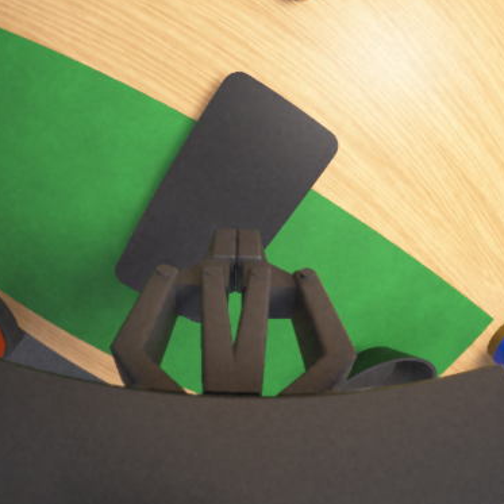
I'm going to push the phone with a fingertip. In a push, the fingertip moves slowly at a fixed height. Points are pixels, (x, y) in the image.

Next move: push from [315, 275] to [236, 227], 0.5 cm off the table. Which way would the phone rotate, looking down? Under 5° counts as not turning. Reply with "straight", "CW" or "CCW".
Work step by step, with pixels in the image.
In the image, it goes mostly left.
The center of mass is at [215, 212].
The push's line passes through the center of mass.
Pushing left, through the center of mass, slides it with almost no turn.
Answer: straight
